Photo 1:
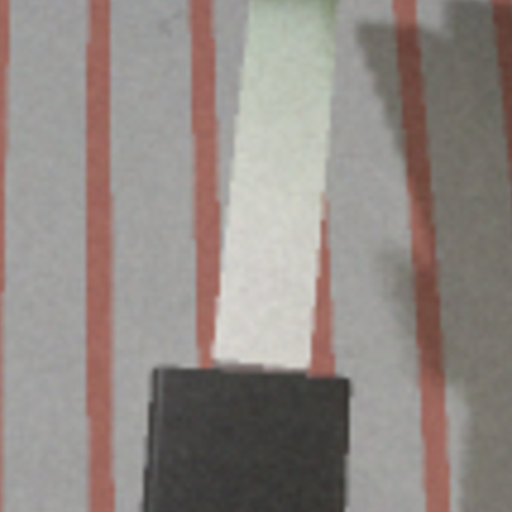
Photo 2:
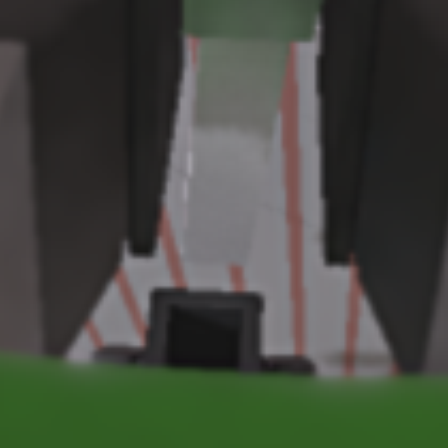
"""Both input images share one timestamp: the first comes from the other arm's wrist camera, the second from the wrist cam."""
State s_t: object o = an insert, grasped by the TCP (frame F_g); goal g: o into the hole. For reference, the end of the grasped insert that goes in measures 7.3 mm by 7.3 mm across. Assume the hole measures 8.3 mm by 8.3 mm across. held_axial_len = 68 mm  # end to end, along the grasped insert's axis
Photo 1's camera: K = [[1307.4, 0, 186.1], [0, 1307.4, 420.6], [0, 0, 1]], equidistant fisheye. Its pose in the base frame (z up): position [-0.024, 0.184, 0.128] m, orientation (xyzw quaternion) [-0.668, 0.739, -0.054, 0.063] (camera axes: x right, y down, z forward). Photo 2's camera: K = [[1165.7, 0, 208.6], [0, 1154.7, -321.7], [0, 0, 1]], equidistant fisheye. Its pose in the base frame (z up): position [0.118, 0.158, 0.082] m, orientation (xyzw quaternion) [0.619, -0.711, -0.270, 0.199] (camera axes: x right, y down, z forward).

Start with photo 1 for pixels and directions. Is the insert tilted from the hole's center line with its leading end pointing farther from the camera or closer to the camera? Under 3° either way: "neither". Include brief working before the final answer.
Leading end at (258, 375)
30 mm back along its center line: (290, 31)
If it were straight, that would be at (275, 33)
The difference has a component of 2.3 px closer to the camera
At about 5.69 px/mm, that's 2.3 / 5.69 = 0.4 mm
Its tail end leans asin(0.4 / 30) = 1° that way, so its leading end points farther from the camera
Final answer: neither

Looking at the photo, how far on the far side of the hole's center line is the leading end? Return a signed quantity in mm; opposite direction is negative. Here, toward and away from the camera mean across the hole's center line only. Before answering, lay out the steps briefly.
Photo 1: leading end at (258, 375), hole at (250, 394)
Photo 2: leading end at (215, 235), hole at (203, 339)
Let g be the gap along the axis, d the offset away from photo 1's camera, and s the offset to the right in photo 1
s ≈ 0.5 mm
In photo 1 it looks 1.5 mm out along the axis: 0.97 g - 0.23 d = 1.5
In photo 2 it looks 12.2 mm out along the axis: 0.35 g + 0.93 d - 0.05 s = 12.2
Solving: g = 4.3 mm, d = 11.5 mm
Final answer: 11.5

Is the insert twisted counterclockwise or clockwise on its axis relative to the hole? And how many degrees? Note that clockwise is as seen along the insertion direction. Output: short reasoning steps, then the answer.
Across its leading end, its midline runs from (211, 370) to (304, 380)
Matched to the hole, that would run from (211, 371) to (304, 380)
So it's rolled about 2° counterclockwise
Final answer: 2° counterclockwise

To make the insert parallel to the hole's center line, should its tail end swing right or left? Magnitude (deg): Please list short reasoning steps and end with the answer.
Leading end at (258, 375)
30 mm back along its center line: (290, 31)
If it were straight, that would be at (275, 33)
The difference has a component of 14.7 px right
At about 11.85 px/mm, that's 14.7 / 11.85 = 1.2 mm
Its tail end leans asin(1.2 / 30) = 2° that way, so its leading end points left
Final answer: 2° left

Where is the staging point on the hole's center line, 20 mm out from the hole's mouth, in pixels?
(264, 126)

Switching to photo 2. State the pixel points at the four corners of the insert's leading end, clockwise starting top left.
(184, 206), (248, 209), (247, 265), (181, 262)

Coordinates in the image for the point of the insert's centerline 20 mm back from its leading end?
(226, 153)

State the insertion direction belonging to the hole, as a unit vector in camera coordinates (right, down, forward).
[-0.01, 0.80, 0.60]

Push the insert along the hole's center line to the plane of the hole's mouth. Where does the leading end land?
(214, 251)

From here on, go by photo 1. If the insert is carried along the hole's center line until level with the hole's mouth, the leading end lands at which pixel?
(255, 429)

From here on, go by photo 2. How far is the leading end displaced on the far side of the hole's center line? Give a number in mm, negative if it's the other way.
11.5
